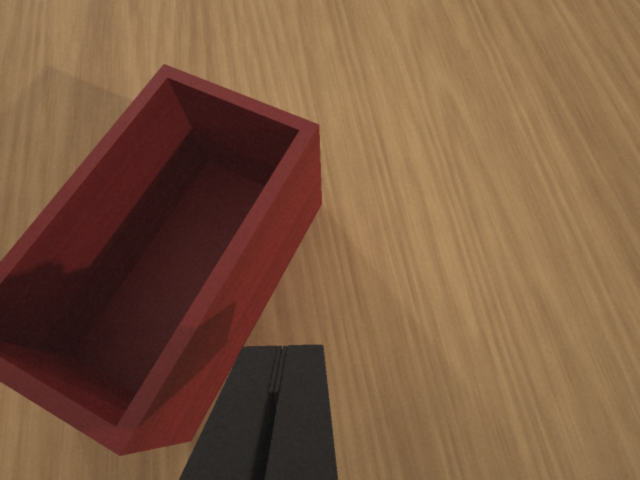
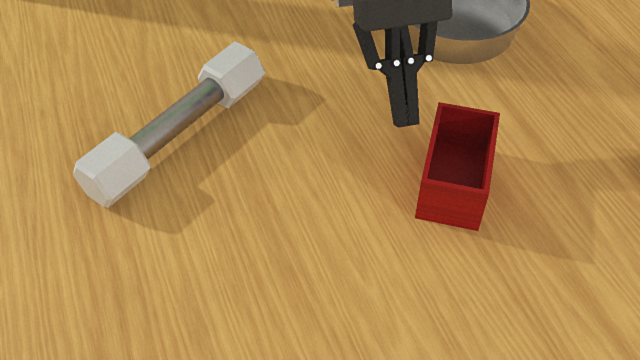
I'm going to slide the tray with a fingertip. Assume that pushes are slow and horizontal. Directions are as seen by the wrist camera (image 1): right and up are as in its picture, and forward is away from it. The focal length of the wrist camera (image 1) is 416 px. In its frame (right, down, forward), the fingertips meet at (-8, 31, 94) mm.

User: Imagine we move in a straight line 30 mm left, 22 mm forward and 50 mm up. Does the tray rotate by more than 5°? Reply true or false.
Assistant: true
